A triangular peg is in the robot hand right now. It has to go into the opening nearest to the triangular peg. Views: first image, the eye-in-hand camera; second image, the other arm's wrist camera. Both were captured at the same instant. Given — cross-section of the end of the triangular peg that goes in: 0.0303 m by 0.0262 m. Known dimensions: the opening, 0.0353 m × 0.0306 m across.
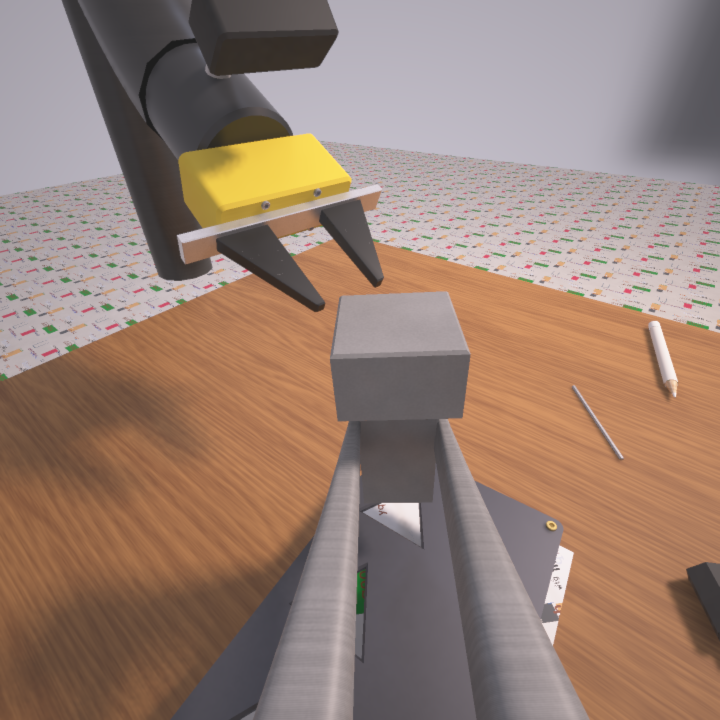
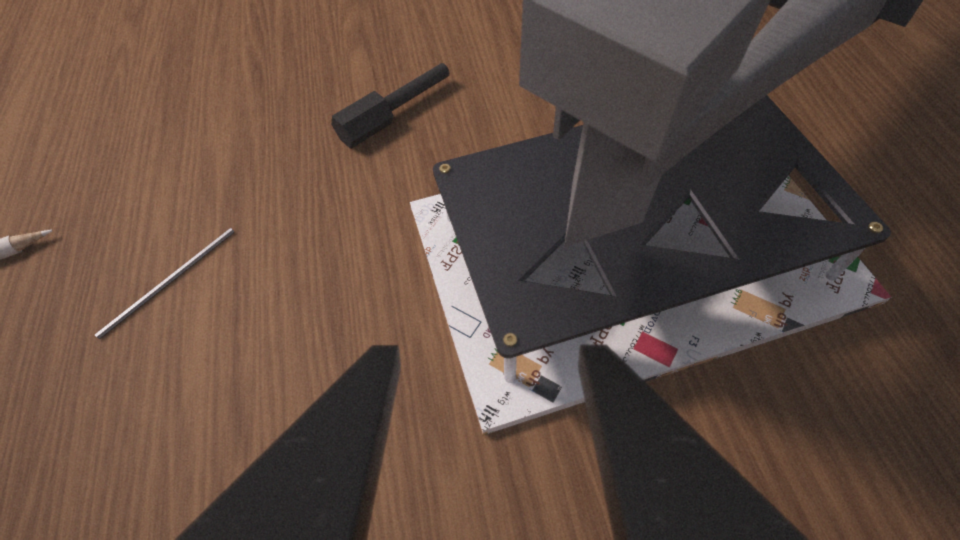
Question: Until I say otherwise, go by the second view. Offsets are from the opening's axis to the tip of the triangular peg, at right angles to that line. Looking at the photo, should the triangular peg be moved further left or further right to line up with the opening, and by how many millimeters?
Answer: Further left, 4.9 mm
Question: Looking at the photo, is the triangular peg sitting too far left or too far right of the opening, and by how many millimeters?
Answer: Too far right, 4.9 mm
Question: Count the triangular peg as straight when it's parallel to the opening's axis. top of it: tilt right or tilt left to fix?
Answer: left
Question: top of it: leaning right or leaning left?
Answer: right
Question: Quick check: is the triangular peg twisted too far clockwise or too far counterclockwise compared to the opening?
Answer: counterclockwise
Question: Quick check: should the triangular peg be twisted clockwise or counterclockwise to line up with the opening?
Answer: clockwise
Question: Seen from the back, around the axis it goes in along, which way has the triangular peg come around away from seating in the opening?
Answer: Counterclockwise
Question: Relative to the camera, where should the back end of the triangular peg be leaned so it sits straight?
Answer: Away from the camera
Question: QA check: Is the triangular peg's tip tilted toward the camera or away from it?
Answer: The tip is tilted 3° away from the camera.
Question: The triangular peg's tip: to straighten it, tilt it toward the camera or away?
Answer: Toward, by 3°.
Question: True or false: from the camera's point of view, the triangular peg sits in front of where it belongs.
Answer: False
